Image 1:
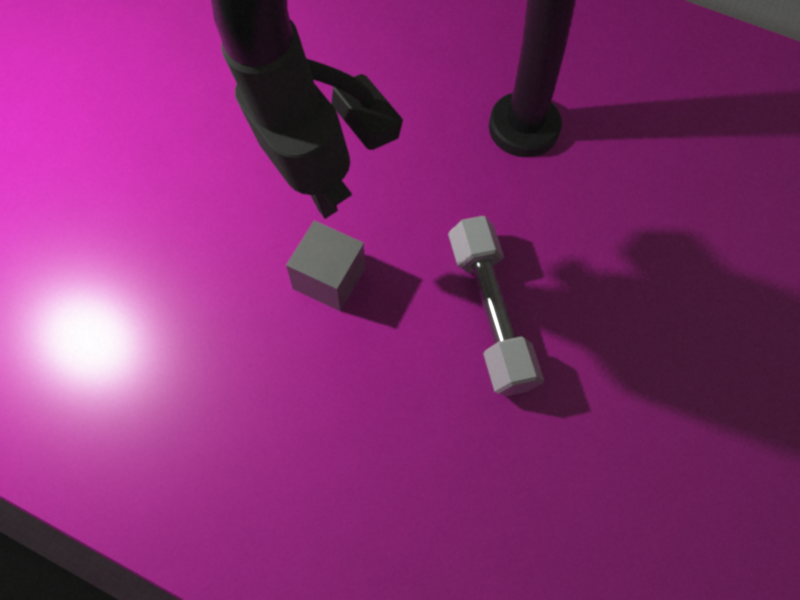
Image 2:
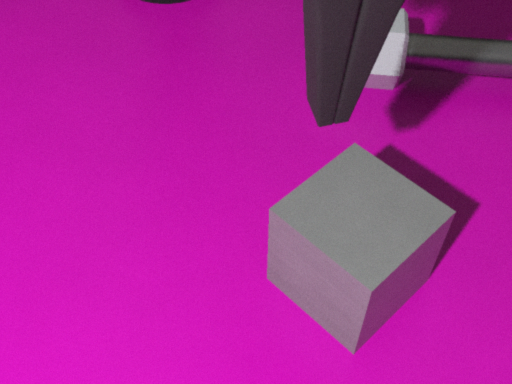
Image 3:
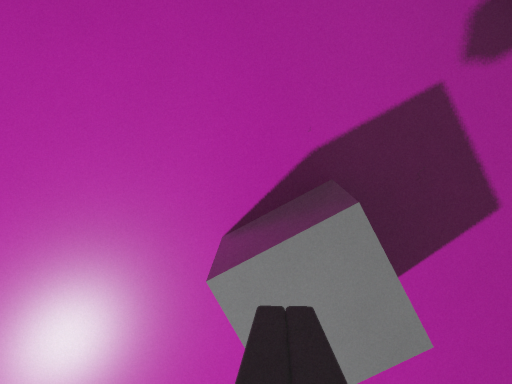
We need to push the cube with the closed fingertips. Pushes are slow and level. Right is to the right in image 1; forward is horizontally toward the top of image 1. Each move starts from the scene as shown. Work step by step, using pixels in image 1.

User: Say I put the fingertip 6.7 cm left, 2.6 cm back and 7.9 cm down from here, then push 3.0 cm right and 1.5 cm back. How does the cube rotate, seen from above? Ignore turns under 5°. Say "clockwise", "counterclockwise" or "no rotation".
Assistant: Center of mass: (327, 266)
Path: (271, 267) to (297, 279)
Looking along the push, its line passes 2.9 cm right of the center of mass.
Pushing on the right turns it counterclockwise.
Answer: counterclockwise

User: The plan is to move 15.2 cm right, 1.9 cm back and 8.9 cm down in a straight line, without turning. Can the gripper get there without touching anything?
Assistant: Path of the gripper's tip: (328, 211) to (469, 268)
Height above the table: 11.0 cm to 2.2 cm
After 15.9 cm, a finger hits the dumbbell at (463, 261).
Answer: No

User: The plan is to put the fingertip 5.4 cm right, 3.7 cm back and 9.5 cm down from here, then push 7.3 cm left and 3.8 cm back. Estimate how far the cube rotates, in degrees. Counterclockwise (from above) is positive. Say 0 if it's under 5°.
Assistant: Center of mass: (327, 266)
Path: (381, 284) to (314, 315)
Looking along the push, its line passes 4.0 cm left of the center of mass.
Pushing on the left turns it clockwise.
Answer: -30

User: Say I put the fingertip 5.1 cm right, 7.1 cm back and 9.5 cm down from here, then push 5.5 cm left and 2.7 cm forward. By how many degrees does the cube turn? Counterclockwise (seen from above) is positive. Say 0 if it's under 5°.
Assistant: Center of mass: (327, 266)
Path: (378, 312) to (328, 289)
Looking along the push, its line passes 1.8 cm left of the center of mass.
Pushing on the left turns it clockwise.
Answer: -36

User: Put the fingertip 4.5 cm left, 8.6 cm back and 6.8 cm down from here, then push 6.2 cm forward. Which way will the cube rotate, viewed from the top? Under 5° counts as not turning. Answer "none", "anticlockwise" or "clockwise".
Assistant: Center of mass: (327, 266)
Path: (286, 314) to (290, 261)
Looking along the push, its line passes 3.9 cm left of the center of mass.
Pushing on the left turns it clockwise.
Answer: clockwise
